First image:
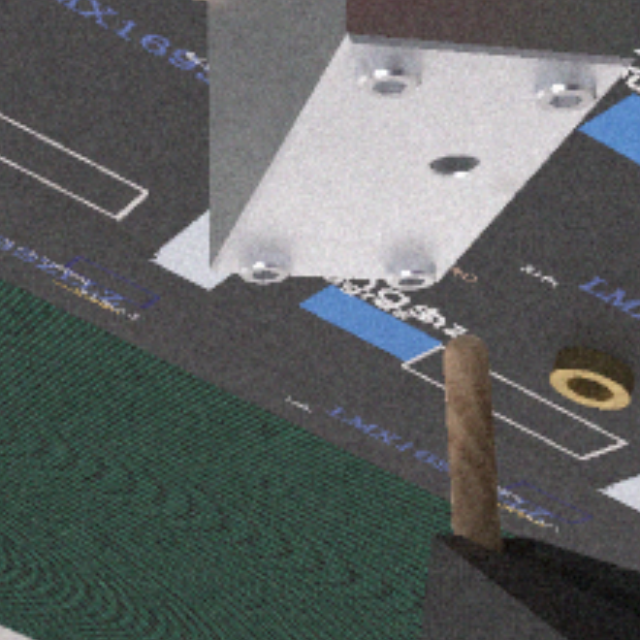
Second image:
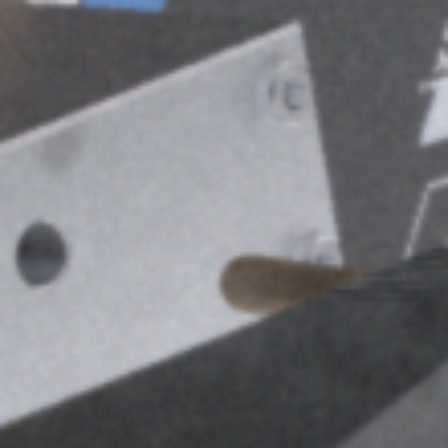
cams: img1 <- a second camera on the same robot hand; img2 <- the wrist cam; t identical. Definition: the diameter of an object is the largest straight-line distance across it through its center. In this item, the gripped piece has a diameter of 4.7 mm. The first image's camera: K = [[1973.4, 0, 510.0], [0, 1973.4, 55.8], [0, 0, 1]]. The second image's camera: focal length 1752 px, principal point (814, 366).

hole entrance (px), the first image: (454, 166)
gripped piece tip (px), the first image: (464, 335)
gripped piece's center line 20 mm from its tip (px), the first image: (476, 529)
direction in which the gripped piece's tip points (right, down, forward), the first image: [-0.07, -0.90, 0.43]
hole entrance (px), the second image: (43, 254)
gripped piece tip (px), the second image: (226, 280)
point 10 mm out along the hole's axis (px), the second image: (137, 268)
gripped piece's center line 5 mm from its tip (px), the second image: (278, 287)
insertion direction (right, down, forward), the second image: [-0.92, -0.13, 0.36]
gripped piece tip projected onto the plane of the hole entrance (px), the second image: (44, 254)
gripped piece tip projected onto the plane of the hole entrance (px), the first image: (454, 166)
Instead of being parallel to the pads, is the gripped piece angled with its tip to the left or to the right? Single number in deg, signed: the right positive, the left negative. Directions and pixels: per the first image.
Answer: 0
